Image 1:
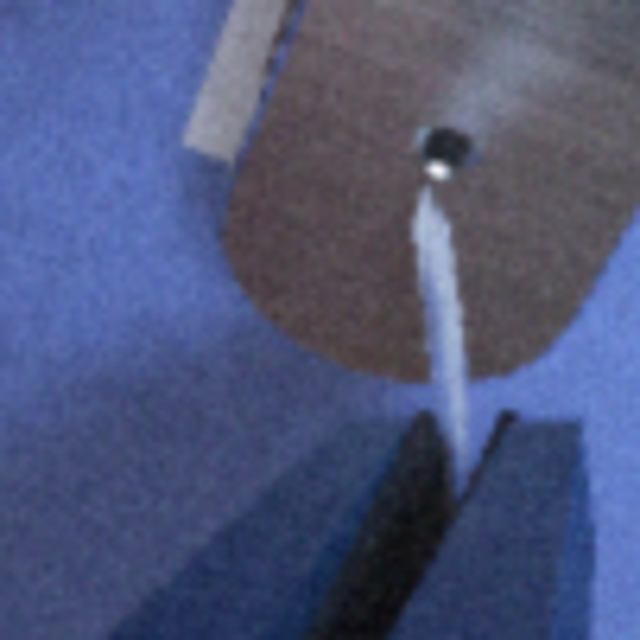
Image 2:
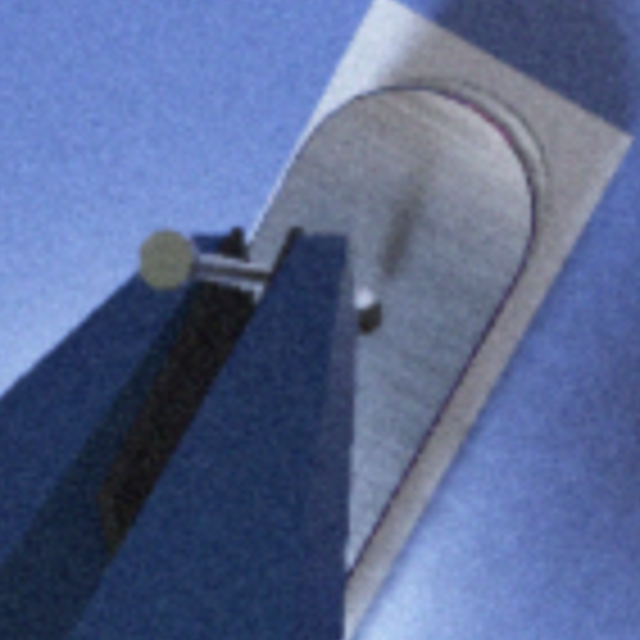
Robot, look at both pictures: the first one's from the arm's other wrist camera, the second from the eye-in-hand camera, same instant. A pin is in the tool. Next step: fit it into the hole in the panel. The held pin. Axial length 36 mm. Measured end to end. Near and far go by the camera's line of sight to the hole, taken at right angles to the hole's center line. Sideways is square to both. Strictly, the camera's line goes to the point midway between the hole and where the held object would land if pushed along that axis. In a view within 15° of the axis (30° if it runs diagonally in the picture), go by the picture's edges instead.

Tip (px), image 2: [373, 300]

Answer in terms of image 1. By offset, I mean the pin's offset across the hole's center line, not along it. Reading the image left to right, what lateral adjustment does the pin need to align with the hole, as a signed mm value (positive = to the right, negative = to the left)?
+0.7 mm

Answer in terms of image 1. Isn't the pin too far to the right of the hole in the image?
No
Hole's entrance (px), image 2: [361, 315]
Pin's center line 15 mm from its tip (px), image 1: [453, 410]
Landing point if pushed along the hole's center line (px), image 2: [376, 298]
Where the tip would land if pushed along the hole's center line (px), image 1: [429, 171]

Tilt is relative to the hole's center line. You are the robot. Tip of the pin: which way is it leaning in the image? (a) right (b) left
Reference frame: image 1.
b

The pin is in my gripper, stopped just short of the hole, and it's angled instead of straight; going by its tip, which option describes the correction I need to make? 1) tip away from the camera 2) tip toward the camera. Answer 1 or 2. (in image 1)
1

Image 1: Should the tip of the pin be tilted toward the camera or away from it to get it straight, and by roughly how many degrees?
Away from the camera, 9°
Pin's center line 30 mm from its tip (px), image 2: [207, 267]
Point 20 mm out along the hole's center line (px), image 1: [385, 407]
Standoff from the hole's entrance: 1.2 mm
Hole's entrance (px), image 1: [447, 151]
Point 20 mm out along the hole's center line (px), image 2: [312, 362]

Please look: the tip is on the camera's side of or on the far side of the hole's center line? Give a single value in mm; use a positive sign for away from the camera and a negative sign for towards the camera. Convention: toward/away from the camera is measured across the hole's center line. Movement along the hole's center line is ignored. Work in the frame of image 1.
1.9

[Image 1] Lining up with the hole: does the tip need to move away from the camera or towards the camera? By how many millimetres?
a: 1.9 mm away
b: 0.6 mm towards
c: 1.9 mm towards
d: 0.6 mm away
c
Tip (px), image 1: [426, 186]
